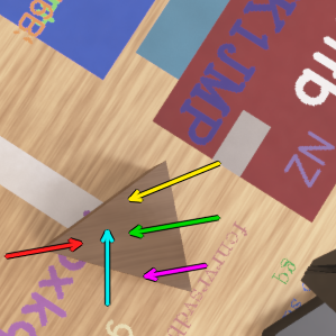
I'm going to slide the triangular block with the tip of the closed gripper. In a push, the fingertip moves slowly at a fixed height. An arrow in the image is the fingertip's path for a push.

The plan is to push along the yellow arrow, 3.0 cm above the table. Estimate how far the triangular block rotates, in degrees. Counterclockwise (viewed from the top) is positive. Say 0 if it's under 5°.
34
